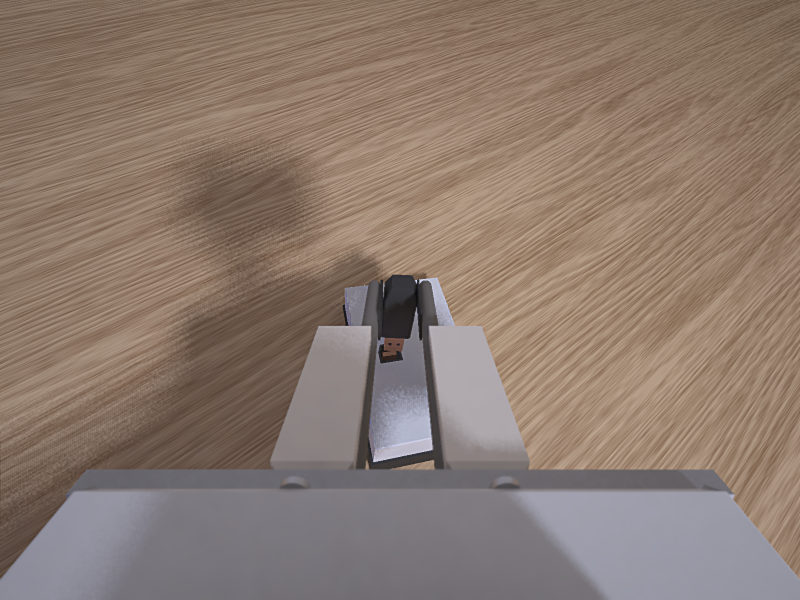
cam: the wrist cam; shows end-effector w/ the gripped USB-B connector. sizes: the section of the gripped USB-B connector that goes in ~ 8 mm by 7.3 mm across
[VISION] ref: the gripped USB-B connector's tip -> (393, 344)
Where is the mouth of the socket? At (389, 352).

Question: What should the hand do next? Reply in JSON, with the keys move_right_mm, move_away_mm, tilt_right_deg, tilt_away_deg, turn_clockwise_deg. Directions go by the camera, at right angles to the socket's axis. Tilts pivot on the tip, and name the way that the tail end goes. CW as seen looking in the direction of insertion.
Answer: {"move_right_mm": -1.0, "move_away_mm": 2.2, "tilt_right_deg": 0, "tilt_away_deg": 0, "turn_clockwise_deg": -13}
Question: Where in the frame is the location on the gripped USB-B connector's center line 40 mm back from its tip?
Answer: (401, 285)
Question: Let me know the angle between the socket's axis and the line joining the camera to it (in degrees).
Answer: 31°
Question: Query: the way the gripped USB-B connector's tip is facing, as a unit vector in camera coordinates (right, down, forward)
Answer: [-0.09, 0.62, 0.78]
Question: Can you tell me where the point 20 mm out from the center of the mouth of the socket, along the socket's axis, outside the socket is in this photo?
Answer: (393, 328)
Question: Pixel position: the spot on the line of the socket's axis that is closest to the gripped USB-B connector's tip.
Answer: (391, 339)
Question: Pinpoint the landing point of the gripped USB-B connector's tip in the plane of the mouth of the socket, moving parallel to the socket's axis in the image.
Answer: (391, 356)
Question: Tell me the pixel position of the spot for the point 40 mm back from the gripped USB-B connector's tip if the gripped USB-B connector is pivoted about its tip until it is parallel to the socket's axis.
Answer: (401, 285)
